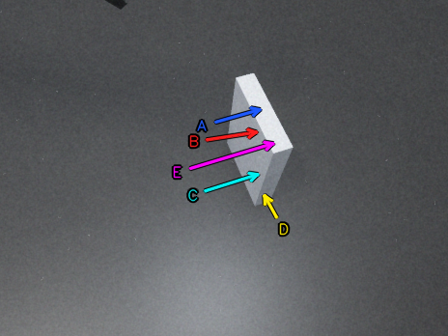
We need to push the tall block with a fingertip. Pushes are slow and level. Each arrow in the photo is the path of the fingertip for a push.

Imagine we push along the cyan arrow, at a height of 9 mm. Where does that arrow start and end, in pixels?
From (205, 191) to (257, 174)

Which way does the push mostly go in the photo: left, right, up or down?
right

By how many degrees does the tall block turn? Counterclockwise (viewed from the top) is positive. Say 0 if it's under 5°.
23
